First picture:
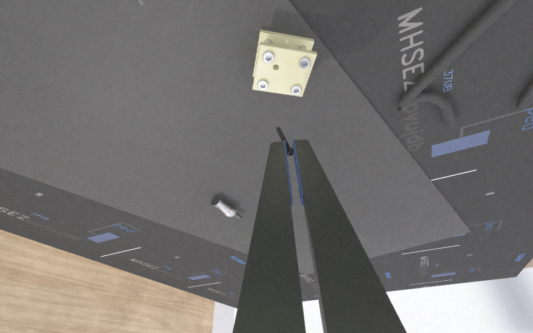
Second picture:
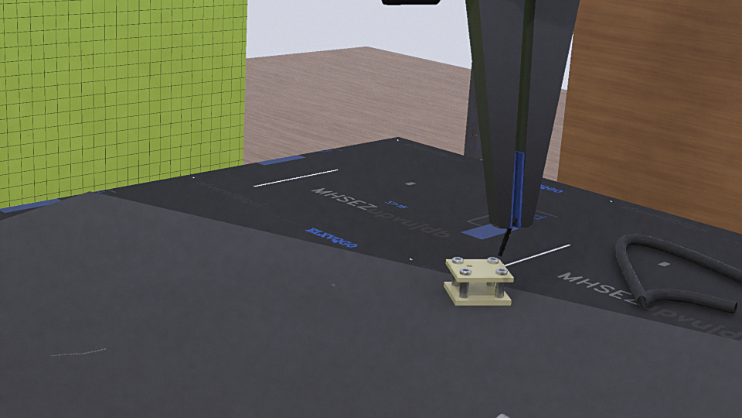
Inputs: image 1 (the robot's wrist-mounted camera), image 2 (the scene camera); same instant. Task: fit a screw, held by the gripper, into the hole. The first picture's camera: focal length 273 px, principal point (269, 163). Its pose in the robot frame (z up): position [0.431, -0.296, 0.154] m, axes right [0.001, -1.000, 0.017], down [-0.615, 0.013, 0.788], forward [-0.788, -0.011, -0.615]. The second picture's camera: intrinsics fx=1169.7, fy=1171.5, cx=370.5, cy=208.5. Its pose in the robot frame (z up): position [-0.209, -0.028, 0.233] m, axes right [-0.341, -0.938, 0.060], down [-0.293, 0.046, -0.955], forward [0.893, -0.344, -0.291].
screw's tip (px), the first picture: (278, 128)
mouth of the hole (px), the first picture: (275, 67)
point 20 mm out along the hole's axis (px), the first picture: (277, 89)
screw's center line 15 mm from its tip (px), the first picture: (286, 145)
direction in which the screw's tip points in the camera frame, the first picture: [-0.31, -0.74, 0.60]
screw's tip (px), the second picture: (499, 255)
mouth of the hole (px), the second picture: (469, 266)
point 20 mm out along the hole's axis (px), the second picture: (472, 231)
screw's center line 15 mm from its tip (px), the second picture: (509, 229)
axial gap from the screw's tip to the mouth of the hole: 17 mm
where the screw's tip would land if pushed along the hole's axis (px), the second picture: (496, 285)
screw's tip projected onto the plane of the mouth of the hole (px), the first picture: (277, 110)
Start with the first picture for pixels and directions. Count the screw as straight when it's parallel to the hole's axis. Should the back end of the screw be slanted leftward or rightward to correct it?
It should be slanted leftward.
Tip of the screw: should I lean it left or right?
Right.
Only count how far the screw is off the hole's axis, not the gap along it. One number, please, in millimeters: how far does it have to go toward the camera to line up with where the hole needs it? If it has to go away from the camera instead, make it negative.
+31 mm
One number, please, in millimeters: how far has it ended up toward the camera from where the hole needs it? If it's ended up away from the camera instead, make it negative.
-31 mm
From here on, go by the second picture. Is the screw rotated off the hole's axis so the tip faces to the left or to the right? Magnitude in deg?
left, 14.7°
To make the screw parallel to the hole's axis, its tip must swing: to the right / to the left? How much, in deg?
right, 14.7°
